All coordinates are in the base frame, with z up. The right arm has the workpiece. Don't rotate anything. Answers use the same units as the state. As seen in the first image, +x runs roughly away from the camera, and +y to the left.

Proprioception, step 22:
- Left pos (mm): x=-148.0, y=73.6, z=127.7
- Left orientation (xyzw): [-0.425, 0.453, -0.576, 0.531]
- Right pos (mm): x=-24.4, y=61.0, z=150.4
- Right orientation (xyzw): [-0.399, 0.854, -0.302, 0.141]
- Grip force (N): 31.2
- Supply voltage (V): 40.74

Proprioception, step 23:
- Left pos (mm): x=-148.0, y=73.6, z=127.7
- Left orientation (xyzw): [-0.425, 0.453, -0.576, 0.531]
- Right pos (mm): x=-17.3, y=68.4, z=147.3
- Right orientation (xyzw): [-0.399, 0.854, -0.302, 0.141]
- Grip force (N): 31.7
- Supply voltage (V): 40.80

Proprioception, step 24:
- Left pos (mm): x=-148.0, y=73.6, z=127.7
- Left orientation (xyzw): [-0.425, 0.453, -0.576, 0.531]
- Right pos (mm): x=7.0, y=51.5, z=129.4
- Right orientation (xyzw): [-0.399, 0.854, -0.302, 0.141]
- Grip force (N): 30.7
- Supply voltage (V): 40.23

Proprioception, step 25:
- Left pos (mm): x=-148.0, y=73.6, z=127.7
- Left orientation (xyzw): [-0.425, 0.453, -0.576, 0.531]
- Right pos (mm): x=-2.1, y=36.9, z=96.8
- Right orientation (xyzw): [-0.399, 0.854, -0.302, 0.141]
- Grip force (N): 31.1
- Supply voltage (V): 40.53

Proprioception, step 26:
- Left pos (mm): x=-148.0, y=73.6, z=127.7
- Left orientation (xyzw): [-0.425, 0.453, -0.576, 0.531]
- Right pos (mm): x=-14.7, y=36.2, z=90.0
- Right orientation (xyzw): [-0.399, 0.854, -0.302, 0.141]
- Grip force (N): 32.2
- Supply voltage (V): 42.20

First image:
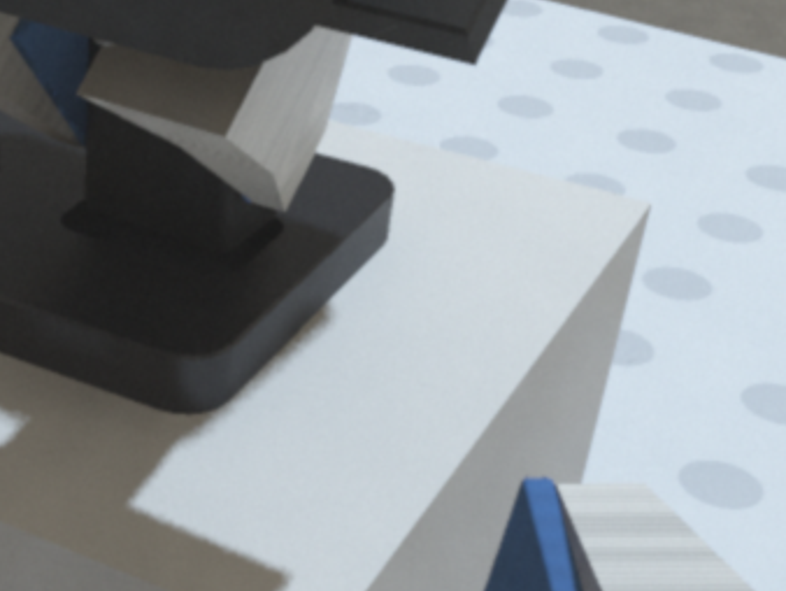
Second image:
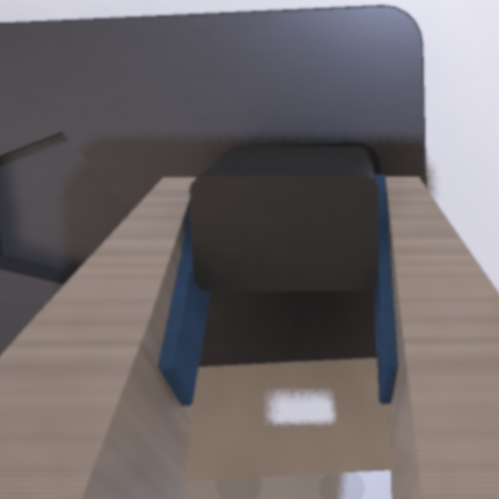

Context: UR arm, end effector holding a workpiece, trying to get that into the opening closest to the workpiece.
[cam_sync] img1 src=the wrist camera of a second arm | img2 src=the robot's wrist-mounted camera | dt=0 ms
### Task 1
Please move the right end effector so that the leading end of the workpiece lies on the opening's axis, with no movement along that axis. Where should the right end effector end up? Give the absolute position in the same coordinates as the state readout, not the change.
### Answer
x=-16.5, y=37.5, z=90.0
